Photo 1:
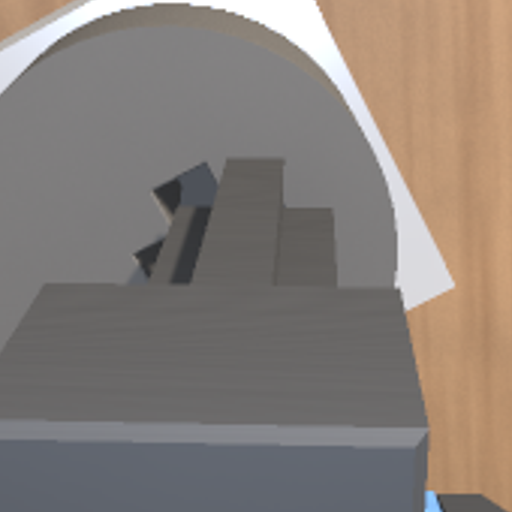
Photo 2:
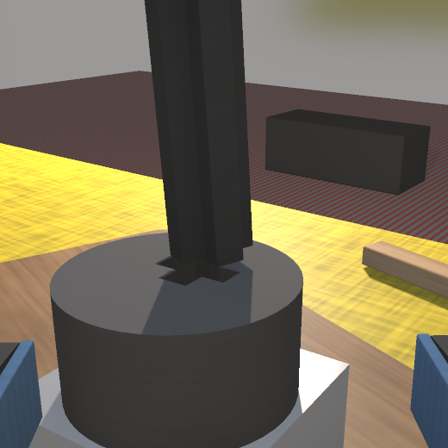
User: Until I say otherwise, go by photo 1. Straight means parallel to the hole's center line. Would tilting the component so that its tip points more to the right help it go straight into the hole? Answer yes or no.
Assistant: no
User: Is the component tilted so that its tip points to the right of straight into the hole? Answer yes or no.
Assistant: yes
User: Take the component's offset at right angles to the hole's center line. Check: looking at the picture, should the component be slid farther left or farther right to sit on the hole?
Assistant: Farther left
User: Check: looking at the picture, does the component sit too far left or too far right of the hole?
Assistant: Too far right
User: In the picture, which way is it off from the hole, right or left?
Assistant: right
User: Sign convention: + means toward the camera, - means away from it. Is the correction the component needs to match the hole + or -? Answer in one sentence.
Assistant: The correction is -.
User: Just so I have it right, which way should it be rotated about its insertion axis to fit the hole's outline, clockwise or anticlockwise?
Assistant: Anticlockwise
